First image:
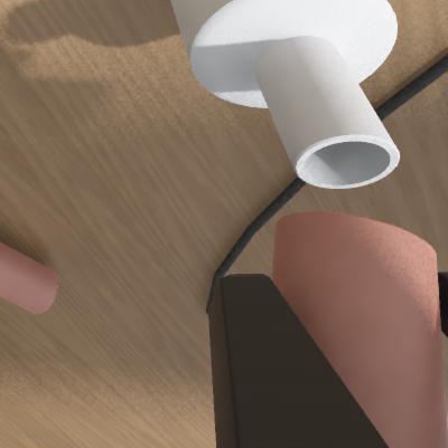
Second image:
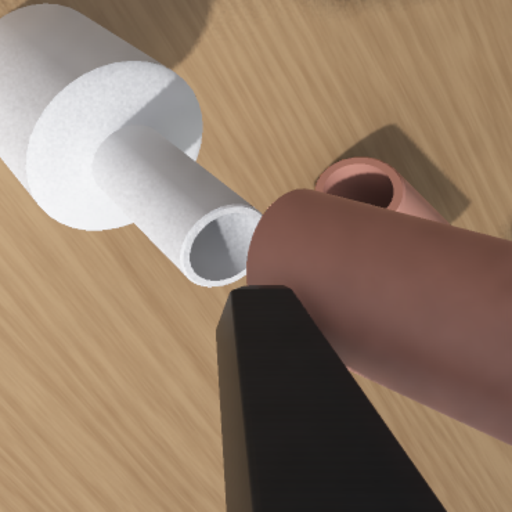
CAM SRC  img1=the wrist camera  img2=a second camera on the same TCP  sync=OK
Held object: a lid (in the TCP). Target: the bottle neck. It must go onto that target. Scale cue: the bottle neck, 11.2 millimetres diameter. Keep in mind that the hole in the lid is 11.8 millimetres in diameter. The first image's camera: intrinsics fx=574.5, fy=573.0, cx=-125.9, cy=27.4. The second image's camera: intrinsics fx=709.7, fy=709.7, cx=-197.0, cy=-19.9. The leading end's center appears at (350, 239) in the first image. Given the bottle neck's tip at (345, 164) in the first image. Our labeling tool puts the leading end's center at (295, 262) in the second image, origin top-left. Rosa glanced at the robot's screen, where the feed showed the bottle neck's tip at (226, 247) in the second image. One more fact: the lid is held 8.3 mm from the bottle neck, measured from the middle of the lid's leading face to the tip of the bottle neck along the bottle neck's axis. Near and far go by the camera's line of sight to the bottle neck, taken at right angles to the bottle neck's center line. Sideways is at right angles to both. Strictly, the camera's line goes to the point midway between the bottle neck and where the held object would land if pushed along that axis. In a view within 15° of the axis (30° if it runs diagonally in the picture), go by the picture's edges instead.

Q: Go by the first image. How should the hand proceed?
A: Tilt the lid's rear end 20 degrees right and 5 degrees to the near side, pivoting on its leading end. Move the lid 0.31 cm right and 0.31 cm to the near side. Then guide it straight on.
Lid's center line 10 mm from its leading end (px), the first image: (349, 322)
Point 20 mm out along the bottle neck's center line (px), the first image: (425, 322)
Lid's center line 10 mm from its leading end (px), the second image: (409, 303)
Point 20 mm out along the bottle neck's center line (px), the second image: (388, 392)
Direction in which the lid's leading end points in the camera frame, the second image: [-0.37, 0.01, 0.93]
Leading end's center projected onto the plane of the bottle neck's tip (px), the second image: (236, 214)
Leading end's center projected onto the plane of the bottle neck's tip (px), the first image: (324, 183)
